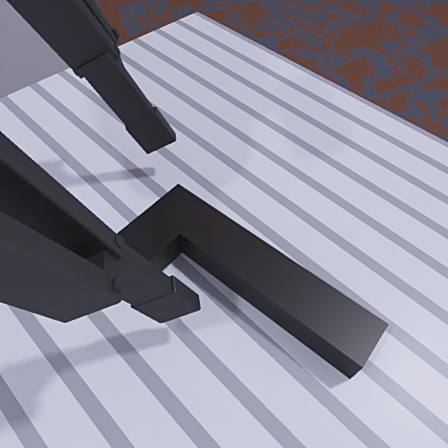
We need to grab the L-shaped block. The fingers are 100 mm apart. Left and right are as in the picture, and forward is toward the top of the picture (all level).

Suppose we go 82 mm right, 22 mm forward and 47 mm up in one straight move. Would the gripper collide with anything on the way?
No.
